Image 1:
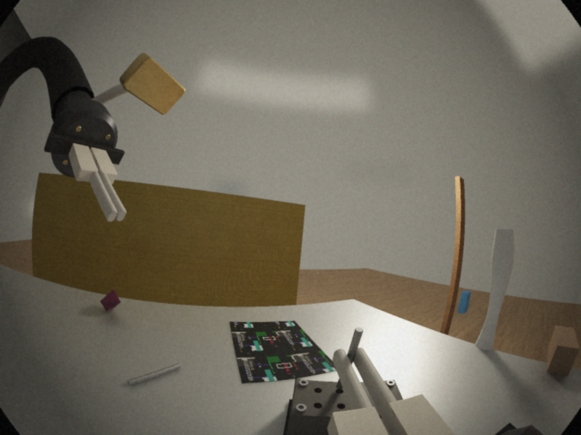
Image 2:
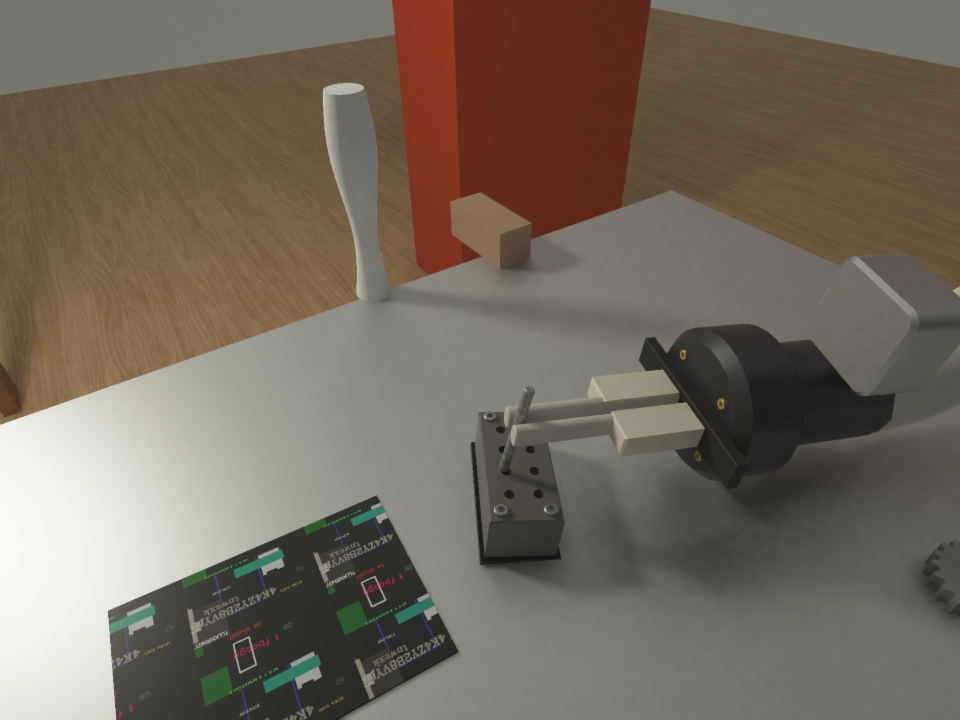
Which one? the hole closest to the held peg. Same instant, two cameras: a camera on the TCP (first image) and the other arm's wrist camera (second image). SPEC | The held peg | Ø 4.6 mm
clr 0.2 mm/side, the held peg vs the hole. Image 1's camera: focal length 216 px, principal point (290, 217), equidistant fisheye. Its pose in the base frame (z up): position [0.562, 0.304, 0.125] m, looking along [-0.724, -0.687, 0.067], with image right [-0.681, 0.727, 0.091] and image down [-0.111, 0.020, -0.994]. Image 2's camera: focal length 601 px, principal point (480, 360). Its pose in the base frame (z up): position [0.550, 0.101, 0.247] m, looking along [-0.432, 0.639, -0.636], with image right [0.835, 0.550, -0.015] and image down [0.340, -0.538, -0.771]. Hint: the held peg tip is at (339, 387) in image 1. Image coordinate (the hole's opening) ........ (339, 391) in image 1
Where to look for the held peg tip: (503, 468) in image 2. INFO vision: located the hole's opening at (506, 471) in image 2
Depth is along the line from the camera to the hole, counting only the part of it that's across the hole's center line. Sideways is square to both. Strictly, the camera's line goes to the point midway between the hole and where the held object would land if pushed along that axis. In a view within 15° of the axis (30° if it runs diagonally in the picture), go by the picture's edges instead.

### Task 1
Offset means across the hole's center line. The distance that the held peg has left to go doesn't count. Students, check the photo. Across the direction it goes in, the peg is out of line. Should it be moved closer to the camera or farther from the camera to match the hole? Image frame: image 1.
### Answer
Closer
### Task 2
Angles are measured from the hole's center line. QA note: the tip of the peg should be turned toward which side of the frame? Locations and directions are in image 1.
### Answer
Right
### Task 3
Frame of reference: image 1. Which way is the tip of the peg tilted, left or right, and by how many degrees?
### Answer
Left, 3.1 degrees
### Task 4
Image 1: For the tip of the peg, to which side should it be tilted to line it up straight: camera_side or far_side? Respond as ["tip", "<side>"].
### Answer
["tip", "camera_side"]
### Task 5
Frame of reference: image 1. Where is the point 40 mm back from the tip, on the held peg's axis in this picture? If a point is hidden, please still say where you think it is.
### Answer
(355, 342)
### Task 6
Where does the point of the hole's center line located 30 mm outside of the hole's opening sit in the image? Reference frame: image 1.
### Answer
(349, 356)
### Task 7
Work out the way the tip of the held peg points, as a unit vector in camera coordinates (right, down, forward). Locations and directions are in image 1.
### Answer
[-0.09, 0.98, 0.15]
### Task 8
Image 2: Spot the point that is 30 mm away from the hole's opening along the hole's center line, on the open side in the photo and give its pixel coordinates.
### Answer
(513, 426)
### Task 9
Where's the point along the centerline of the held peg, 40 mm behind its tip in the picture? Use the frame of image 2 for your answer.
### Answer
(524, 405)
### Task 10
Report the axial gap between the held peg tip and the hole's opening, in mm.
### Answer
2.4 mm
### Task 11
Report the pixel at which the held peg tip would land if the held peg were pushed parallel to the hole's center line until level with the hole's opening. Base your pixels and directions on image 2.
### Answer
(503, 471)
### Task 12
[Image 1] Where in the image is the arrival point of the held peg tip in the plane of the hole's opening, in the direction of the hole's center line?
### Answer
(338, 389)
